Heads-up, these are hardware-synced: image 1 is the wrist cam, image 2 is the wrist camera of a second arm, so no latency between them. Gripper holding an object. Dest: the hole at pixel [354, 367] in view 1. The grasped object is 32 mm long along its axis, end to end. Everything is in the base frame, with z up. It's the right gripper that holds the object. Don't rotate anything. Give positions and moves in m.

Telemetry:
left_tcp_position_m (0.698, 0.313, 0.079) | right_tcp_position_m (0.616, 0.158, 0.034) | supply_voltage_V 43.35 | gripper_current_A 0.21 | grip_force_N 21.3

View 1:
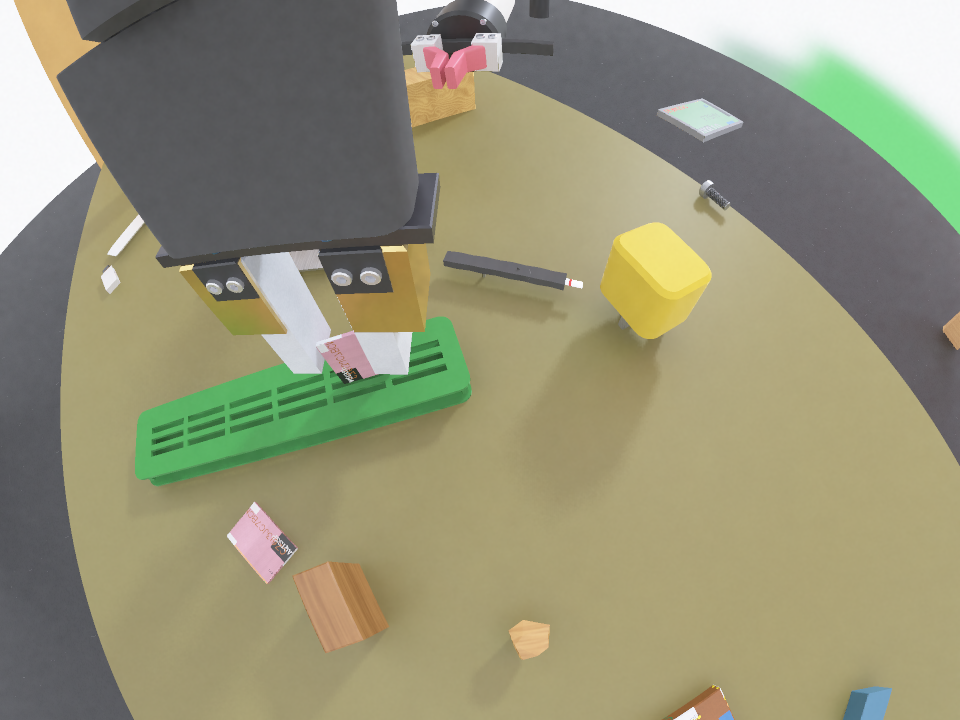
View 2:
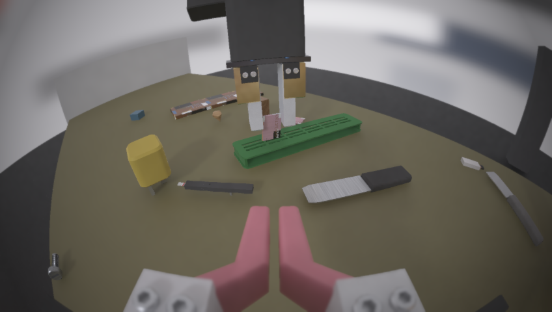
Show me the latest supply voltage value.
43.35 V
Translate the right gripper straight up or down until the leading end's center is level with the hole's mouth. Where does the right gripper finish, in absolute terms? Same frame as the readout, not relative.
(0.616, 0.158, 0.033)
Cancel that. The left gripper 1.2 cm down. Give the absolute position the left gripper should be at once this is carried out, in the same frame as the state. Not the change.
(0.698, 0.313, 0.067)
